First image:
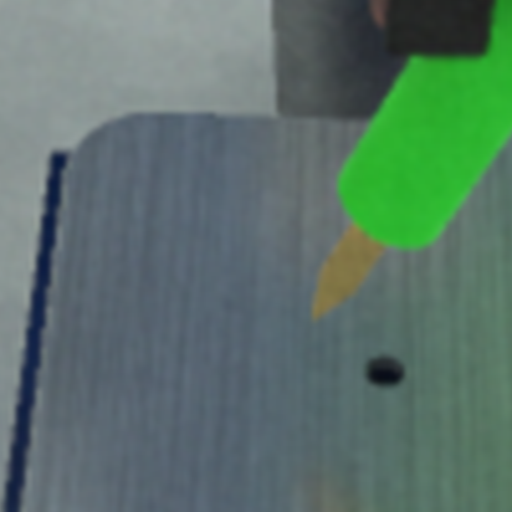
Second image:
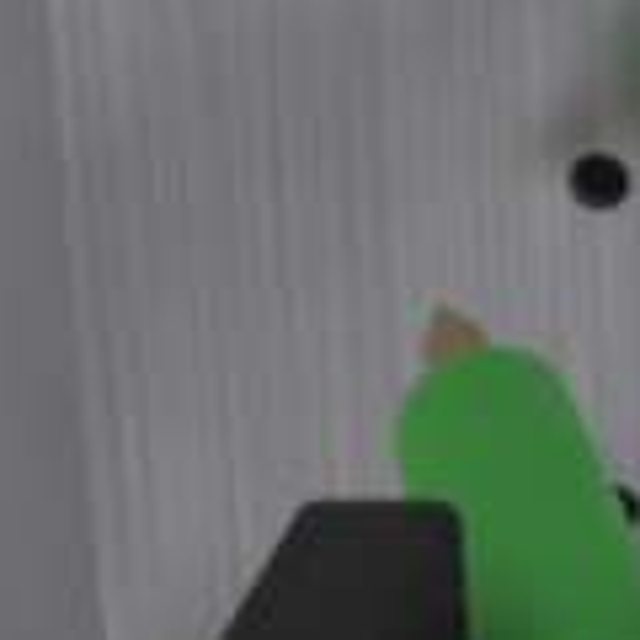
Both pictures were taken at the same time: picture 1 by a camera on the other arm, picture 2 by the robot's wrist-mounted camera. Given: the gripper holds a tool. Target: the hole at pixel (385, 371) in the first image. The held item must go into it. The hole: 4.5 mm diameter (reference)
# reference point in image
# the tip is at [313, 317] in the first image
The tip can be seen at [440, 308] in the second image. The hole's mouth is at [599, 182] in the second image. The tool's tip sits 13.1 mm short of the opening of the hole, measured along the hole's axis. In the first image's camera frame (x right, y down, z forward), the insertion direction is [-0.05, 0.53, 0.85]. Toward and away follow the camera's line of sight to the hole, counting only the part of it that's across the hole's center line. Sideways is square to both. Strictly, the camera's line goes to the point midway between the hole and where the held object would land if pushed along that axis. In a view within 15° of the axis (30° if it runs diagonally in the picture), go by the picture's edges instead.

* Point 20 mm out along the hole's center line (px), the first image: [397, 247]
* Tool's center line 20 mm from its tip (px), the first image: [397, 192]
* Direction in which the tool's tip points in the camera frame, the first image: [-0.42, 0.47, 0.77]
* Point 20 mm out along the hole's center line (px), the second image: [541, 300]
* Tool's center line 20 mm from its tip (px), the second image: [489, 441]
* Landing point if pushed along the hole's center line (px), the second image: [484, 230]
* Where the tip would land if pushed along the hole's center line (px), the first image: [310, 396]
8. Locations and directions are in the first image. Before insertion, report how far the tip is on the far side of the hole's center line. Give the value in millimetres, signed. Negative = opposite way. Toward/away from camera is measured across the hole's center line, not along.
-4
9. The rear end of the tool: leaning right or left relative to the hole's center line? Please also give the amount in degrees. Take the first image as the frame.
22° right
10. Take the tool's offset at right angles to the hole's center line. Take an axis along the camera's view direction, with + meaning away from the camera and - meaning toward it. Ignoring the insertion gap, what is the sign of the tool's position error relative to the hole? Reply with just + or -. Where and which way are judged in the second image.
+
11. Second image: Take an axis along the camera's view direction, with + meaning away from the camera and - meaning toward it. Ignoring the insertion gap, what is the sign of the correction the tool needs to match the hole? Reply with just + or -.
-
